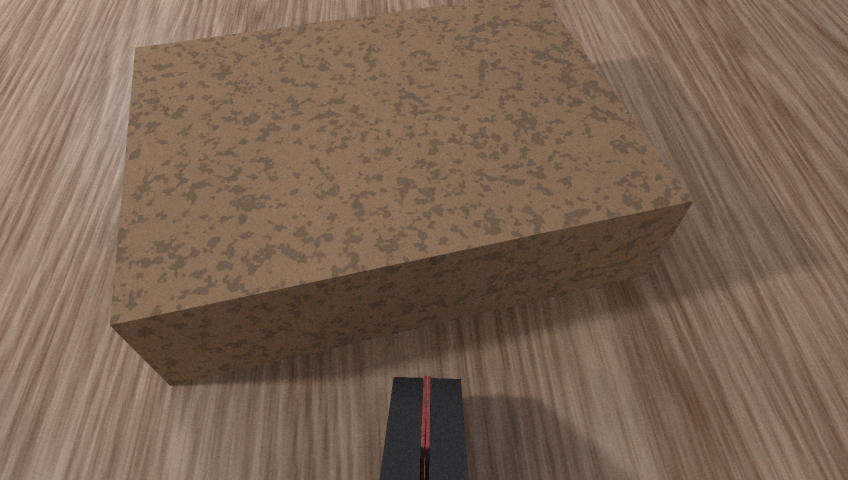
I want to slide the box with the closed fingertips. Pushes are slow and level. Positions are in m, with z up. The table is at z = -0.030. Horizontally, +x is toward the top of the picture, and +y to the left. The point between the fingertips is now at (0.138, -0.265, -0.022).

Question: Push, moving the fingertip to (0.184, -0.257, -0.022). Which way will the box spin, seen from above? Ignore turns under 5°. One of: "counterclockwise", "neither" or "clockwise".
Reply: neither

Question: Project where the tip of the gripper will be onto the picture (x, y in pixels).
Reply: (400, 254)

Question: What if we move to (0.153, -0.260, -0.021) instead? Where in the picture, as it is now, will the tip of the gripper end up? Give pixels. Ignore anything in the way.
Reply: (411, 347)
